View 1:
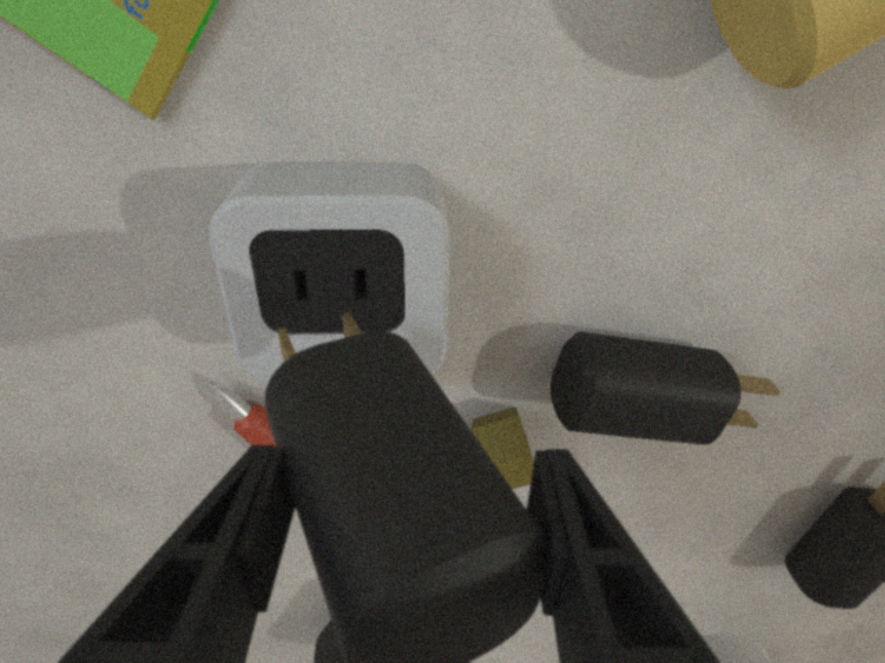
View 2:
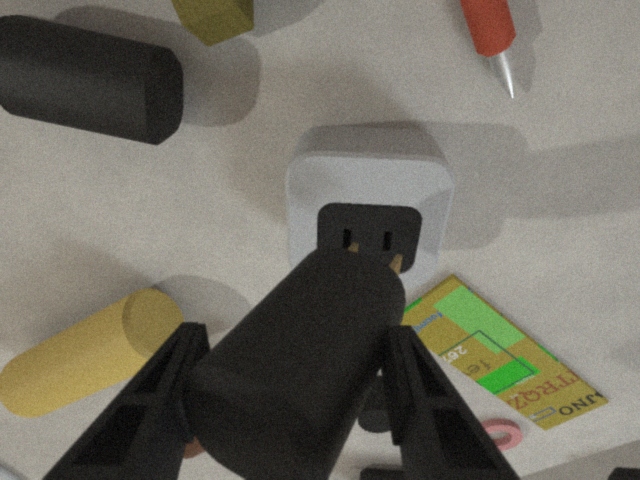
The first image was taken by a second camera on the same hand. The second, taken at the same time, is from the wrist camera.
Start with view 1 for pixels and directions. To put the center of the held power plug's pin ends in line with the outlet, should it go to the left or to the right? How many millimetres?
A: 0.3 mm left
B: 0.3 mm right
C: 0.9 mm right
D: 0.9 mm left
C

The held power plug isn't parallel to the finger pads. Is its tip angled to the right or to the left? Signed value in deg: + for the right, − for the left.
-26

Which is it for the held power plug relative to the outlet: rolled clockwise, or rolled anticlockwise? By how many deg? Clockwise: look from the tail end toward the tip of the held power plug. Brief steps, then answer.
Across its tip, its midline runs from [279, 341] to [349, 324]
Matched to the outlet, that would run from [279, 341] to [349, 324]
So it's rolled about 0°
So: 0°

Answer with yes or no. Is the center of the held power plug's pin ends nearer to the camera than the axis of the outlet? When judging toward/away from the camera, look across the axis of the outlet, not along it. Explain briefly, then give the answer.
View 1: tip at [315, 332], outlet at [330, 285]
View 2: tip at [376, 257], outlet at [367, 240]
Let g be the gap along the axis, d the offset away from view 1's camera, and s the offset to the right in view 1
s ≈ -0.9 mm
In view 1 it looks 9.8 mm out along the axis: 0.49 g + 0.87 d + 0.01 s = 9.8
In view 2 it looks 5.0 mm out along the axis: 0.55 g - 0.76 d - 0.35 s = 5.0
Solving: g = 13.6 mm, d = 3.6 mm
So: no

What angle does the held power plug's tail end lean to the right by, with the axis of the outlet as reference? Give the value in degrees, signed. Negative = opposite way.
23

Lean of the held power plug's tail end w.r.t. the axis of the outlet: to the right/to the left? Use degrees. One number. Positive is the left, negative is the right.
-23
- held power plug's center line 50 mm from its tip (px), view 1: [419, 541]
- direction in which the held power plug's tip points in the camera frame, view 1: [-0.44, -0.55, 0.71]
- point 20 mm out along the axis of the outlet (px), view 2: [369, 280]
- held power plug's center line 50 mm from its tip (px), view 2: [285, 386]
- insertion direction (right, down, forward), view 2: [0.07, -0.54, 0.84]
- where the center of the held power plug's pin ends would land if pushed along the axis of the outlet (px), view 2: [374, 231]
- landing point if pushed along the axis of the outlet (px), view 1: [323, 298]

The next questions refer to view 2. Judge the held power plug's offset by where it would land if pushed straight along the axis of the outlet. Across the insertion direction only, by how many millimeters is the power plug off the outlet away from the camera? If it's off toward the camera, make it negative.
-2.9 mm

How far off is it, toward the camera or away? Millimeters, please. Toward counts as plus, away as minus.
+2.9 mm
